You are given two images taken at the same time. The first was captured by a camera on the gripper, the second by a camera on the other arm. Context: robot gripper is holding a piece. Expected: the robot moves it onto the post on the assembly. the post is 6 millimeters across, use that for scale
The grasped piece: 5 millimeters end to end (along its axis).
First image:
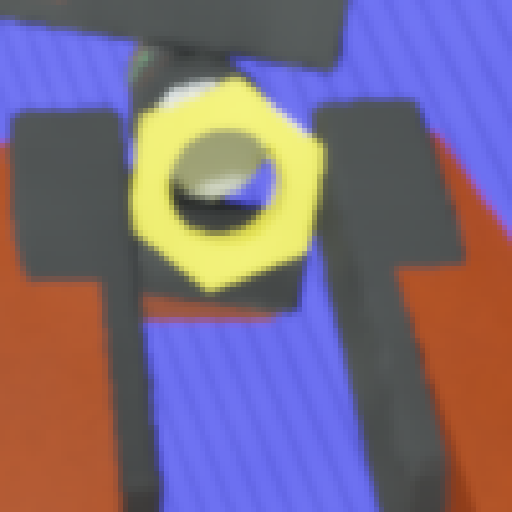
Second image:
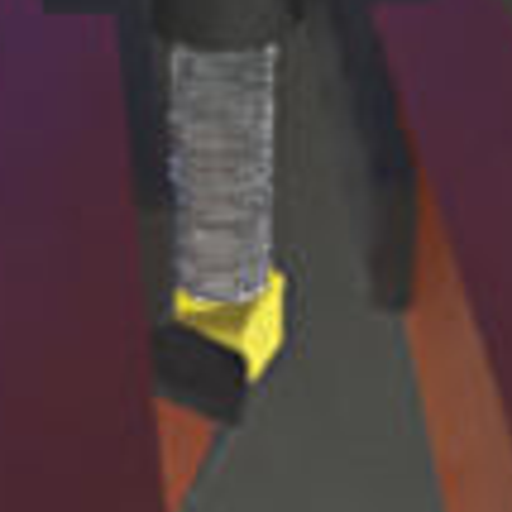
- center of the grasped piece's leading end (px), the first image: [218, 178]
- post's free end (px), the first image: [211, 144]
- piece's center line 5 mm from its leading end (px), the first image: [226, 186]
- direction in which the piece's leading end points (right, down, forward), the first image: [-0.13, 0.00, 0.99]
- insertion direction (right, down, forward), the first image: [-0.08, 0.00, 1.00]
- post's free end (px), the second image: [220, 277]
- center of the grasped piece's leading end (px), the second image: [189, 277]
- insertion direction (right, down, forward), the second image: [0.01, -0.93, -0.36]
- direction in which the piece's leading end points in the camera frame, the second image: [0.02, -0.91, -0.41]
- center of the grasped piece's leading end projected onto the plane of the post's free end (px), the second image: [189, 272]
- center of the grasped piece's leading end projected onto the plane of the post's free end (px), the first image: [218, 178]
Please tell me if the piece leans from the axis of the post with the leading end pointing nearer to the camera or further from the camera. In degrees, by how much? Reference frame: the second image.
3 deg nearer
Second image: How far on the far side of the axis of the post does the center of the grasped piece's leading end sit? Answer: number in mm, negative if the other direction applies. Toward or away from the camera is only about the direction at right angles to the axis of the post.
0.5
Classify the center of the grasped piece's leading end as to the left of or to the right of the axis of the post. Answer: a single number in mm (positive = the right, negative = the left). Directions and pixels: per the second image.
-1.8
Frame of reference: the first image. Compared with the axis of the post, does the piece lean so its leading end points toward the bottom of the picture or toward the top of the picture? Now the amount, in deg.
0 deg
